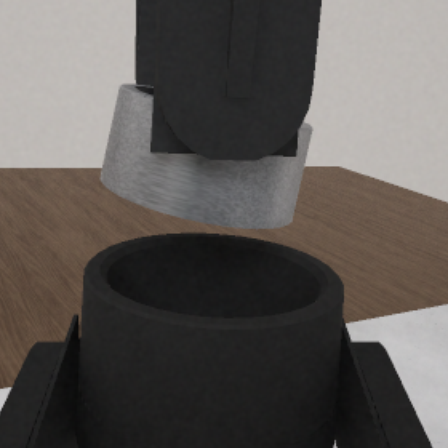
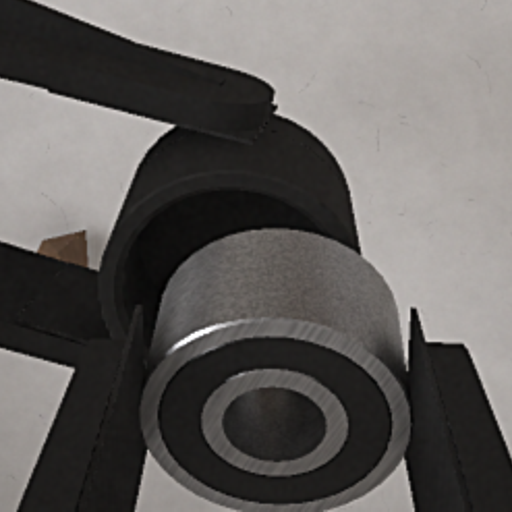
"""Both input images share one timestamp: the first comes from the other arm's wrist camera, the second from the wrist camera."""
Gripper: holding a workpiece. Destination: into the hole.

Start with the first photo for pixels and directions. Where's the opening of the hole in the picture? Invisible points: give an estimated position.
[213, 269]
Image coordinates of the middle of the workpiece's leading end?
[196, 194]
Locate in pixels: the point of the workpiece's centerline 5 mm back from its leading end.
[203, 164]
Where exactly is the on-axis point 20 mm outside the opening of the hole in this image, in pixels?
[221, 137]
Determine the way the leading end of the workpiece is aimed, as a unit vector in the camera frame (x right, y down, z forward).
[-0.21, 0.98, 0.04]
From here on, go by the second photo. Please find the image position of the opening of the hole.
[231, 294]
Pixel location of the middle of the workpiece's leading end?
[278, 326]
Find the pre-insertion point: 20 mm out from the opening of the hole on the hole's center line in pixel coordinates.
[222, 394]
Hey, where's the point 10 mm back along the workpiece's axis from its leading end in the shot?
[275, 389]
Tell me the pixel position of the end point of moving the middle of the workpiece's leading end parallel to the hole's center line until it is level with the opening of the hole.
[278, 282]
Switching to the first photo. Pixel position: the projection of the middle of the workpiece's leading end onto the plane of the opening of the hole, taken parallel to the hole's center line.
[193, 255]
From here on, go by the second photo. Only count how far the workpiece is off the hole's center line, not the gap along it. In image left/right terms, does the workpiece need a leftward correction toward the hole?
Yes
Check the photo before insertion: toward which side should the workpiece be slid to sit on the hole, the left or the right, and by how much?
The left, 7 mm
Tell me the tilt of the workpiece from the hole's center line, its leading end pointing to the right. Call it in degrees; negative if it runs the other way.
+1
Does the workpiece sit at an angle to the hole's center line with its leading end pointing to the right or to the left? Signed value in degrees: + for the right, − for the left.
+1
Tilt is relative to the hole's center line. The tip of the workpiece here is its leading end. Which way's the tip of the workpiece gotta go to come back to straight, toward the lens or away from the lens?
Away
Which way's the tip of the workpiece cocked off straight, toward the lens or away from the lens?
Toward
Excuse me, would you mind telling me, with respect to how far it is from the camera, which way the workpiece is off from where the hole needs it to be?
Too near the camera
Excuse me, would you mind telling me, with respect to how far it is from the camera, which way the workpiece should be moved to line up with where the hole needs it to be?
Farther from the camera
